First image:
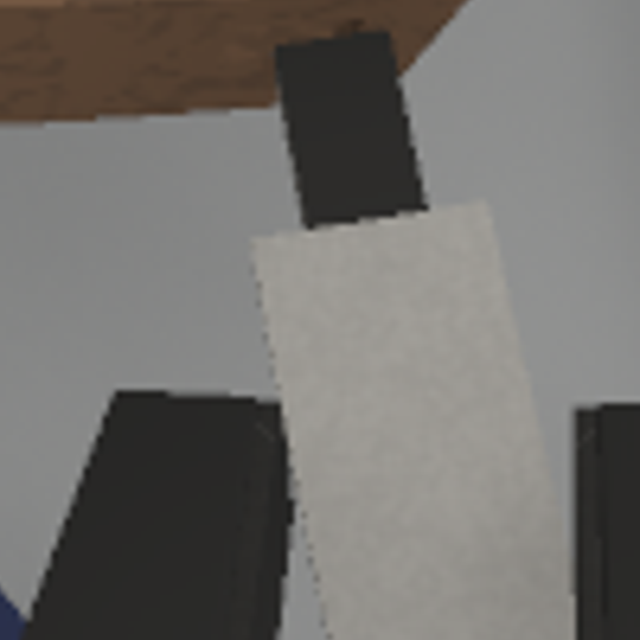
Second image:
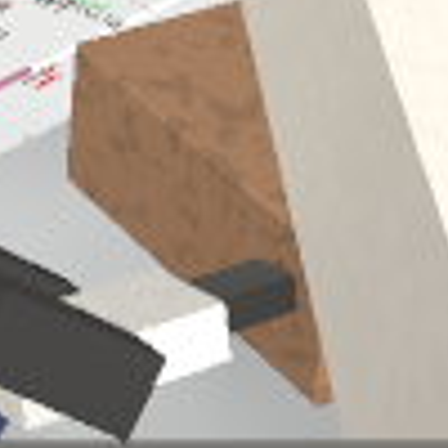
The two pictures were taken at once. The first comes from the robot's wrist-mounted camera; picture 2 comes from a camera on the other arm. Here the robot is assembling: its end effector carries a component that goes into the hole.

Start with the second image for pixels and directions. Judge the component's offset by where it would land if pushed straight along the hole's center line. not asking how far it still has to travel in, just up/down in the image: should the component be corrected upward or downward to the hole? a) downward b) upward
b
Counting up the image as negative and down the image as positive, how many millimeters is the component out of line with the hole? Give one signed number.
+2 mm
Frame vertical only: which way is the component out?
Toward the bottom
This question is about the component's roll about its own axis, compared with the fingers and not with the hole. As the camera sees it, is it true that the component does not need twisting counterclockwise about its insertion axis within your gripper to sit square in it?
No
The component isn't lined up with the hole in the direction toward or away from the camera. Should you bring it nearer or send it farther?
Farther
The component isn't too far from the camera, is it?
No, it isn't.
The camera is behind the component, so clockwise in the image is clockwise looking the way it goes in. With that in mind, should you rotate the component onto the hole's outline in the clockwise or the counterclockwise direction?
Rotate it in the clockwise direction.
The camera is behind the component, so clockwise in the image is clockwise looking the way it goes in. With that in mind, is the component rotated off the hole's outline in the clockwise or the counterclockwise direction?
It's rotated off in the counterclockwise direction.
